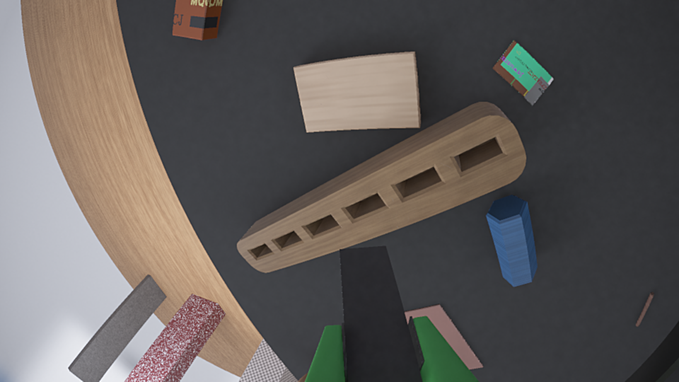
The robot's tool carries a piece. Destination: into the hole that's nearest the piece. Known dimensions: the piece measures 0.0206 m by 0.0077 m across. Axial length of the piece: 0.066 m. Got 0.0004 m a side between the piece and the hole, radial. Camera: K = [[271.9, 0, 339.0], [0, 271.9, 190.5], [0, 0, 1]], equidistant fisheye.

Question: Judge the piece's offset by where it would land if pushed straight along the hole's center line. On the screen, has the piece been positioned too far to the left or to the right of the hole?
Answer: It has been positioned too far to the right.
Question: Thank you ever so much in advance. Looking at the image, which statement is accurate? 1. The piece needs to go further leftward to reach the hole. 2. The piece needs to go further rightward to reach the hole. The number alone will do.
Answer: 1
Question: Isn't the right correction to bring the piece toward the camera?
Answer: Yes
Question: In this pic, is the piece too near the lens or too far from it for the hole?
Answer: Too far
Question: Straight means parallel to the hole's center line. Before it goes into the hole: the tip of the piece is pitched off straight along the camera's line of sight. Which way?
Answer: Away from the lens
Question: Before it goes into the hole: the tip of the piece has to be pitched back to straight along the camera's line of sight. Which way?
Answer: Toward the lens
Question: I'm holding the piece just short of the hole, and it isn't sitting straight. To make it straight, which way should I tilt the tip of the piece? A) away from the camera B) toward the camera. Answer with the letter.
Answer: B
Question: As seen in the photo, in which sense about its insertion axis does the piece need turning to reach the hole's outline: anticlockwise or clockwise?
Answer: anticlockwise
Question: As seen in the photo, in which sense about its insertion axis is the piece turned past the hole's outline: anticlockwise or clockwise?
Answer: clockwise
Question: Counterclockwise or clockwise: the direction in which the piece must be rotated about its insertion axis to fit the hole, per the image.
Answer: counterclockwise
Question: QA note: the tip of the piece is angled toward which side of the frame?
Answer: Left
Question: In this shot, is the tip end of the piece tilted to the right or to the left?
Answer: It's tilted to the left.
